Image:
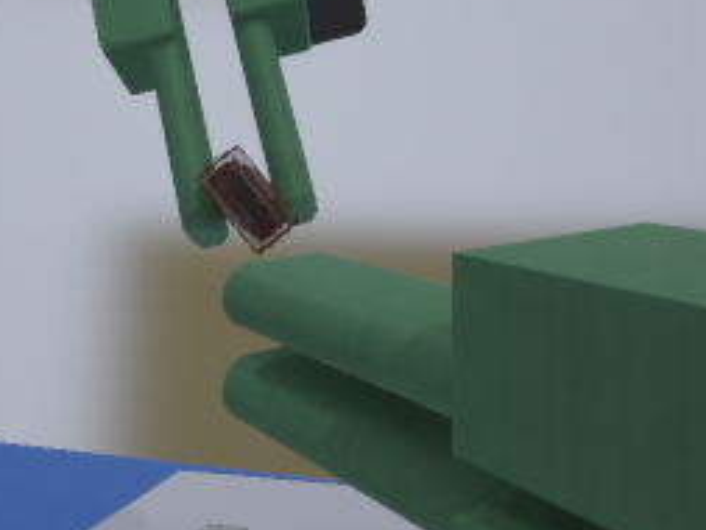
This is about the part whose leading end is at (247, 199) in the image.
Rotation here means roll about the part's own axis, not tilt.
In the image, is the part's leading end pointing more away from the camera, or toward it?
Toward

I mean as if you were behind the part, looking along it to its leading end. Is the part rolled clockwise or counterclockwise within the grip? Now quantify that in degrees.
26° clockwise

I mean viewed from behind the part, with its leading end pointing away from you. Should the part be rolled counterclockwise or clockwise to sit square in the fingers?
Counterclockwise

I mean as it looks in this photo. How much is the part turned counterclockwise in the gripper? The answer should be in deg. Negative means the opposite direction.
26

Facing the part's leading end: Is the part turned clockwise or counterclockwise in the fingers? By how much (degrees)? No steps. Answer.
26° counterclockwise
